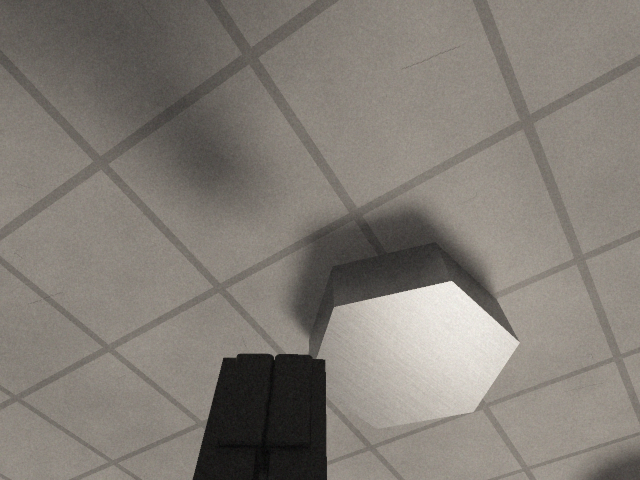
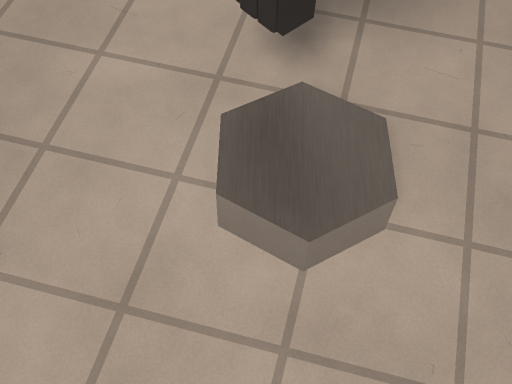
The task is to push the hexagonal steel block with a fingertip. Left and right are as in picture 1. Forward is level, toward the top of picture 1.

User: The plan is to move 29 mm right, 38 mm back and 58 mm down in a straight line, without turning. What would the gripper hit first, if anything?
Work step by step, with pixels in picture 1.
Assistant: Path of the gripper's tip: [275, 377] to [360, 330]
Height above the table: 49 mm to -9 mm
After 35 mm, a finger hits the hexagonal steel block at [328, 368].
Answer: The hexagonal steel block
